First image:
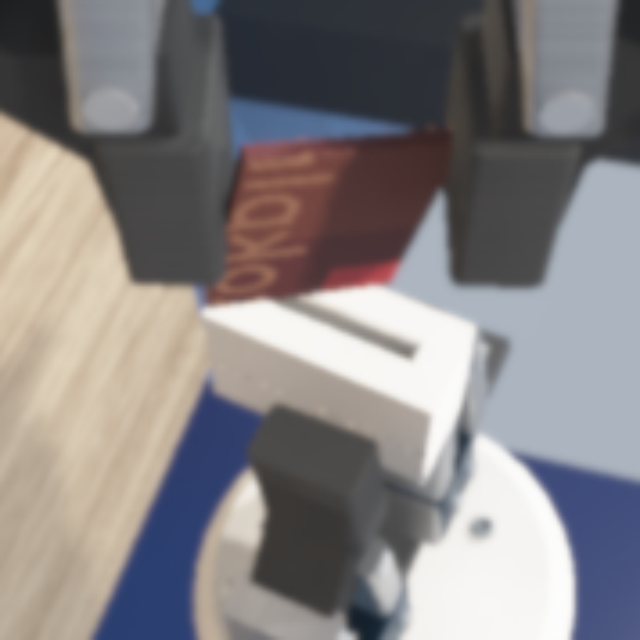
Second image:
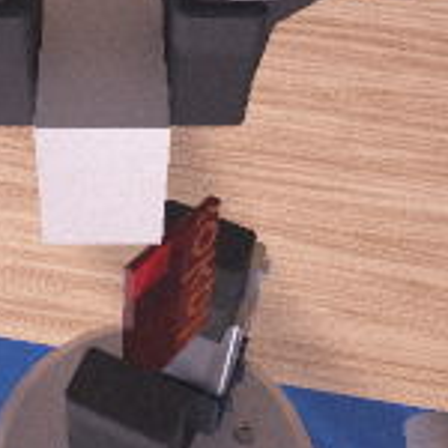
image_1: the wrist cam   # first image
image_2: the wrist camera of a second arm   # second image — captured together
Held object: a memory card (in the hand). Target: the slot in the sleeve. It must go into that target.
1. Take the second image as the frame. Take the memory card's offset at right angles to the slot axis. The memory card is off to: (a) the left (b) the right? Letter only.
b
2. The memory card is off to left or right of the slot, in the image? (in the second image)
Right
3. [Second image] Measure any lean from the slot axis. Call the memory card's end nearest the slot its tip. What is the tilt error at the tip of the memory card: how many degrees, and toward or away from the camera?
14° away from the camera
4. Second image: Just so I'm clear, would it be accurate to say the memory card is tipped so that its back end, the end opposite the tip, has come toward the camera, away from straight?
Yes
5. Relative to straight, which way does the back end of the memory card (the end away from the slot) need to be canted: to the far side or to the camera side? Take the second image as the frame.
Far side
